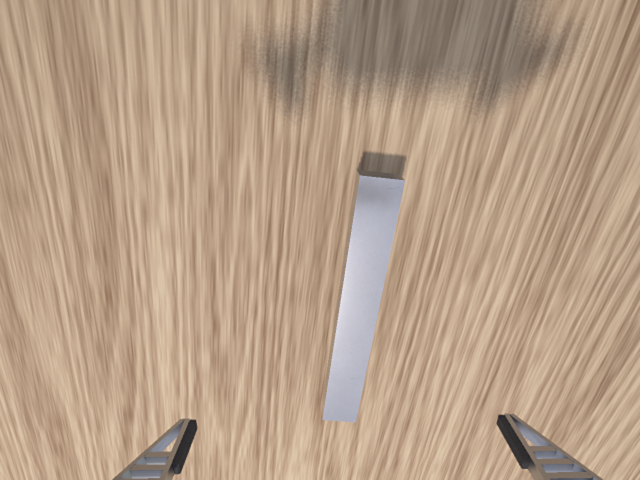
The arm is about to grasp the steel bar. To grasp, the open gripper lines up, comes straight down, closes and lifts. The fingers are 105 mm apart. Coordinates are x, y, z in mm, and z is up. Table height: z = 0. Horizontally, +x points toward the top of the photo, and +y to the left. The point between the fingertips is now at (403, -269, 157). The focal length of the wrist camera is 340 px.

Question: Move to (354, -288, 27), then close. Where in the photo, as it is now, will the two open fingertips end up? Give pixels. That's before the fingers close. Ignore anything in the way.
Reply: (287, 319) and (425, 317)

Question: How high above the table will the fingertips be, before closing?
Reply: 27 mm

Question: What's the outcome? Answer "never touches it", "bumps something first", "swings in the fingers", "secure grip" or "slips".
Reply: never touches it

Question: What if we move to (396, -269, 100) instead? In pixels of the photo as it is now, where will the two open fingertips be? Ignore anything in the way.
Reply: (235, 336) and (440, 333)

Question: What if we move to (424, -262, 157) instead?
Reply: (169, 377) and (488, 372)
